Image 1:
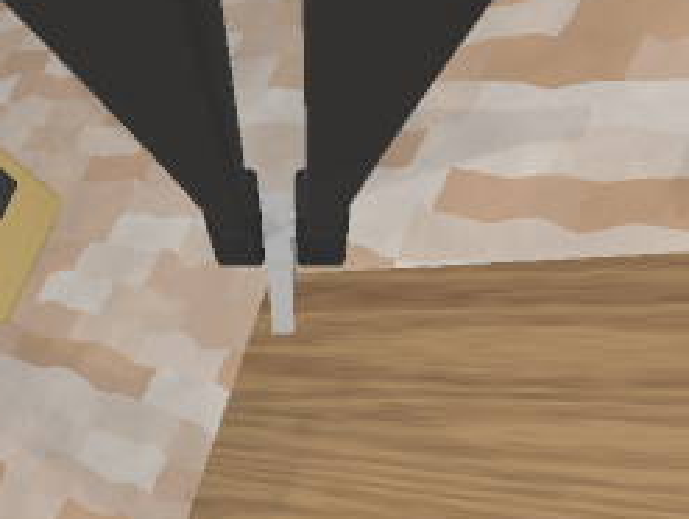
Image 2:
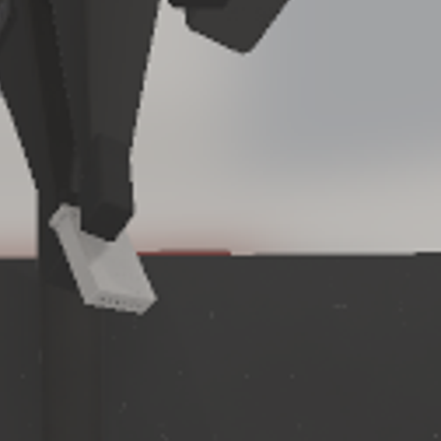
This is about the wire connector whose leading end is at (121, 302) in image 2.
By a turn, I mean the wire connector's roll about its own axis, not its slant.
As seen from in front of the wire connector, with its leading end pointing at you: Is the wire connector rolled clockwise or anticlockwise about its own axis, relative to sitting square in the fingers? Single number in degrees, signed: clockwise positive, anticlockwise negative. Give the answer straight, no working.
5.3

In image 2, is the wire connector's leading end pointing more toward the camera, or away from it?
Toward

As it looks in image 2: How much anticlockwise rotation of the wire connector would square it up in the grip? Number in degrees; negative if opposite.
5.3

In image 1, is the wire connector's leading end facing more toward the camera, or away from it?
Away
